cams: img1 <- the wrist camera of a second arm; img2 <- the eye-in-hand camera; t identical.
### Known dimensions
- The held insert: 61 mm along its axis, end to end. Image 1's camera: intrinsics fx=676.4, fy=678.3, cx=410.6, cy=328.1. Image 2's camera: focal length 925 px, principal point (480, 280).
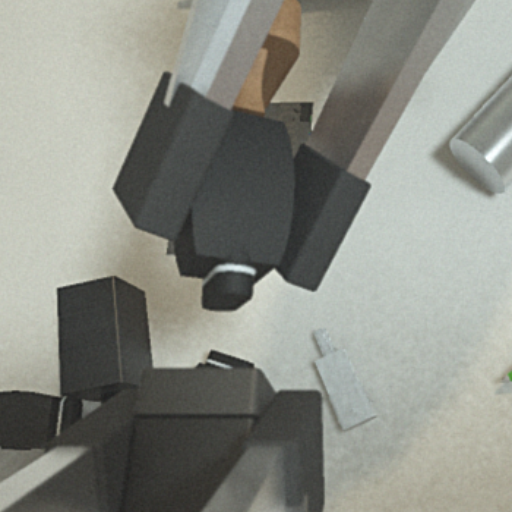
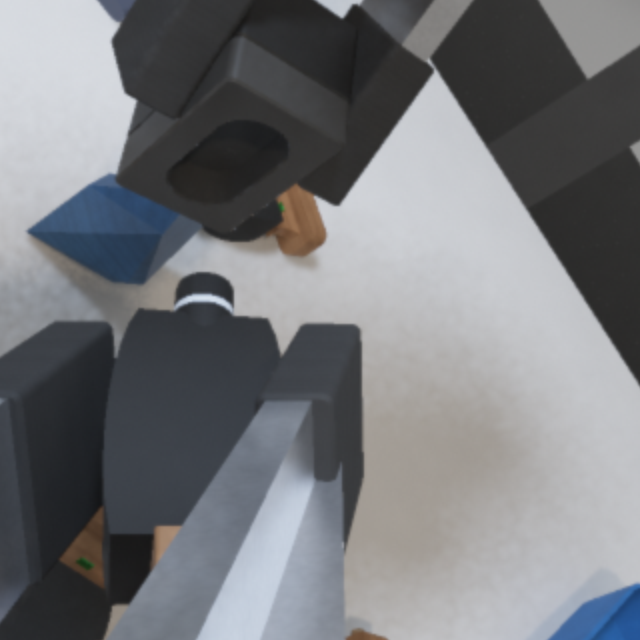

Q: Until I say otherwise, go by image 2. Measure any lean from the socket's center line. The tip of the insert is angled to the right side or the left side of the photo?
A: It is angled to the left side.
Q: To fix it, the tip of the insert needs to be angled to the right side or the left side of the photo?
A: It needs to be angled to the right side.
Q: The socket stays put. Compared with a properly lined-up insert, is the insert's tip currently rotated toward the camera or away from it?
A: The tip is rotated 11° away from the camera.
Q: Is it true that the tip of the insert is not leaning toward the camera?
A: Yes
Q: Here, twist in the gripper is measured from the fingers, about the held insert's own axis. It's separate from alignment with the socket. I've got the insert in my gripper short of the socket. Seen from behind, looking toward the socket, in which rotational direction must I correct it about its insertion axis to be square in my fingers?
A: Counter-clockwise
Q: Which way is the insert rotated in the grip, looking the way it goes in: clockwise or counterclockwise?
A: clockwise
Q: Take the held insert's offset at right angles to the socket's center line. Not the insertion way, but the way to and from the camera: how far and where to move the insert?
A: 7.3 mm closer to the camera
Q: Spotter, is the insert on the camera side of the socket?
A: No
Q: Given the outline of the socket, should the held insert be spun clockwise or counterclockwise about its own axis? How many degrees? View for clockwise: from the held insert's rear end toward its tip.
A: clockwise, 28 degrees
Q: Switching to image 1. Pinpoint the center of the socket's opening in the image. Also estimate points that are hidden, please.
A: (225, 395)
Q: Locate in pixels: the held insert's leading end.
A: (226, 303)
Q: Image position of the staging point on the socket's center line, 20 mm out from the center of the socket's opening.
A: (236, 296)
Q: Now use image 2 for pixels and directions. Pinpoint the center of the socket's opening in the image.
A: (226, 165)
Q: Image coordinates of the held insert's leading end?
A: (201, 317)
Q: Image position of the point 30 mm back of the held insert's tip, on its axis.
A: (187, 511)
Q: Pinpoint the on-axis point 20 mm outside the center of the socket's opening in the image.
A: (204, 281)
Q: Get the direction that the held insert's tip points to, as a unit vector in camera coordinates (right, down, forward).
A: [-0.14, -0.75, 0.64]
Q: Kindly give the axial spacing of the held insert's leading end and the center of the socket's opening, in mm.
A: 21.5 mm
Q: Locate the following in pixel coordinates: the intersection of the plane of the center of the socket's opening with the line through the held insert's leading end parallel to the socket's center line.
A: (225, 195)
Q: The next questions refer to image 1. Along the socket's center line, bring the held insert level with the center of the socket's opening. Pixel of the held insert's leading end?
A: (214, 404)
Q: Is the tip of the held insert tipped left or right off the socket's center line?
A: right
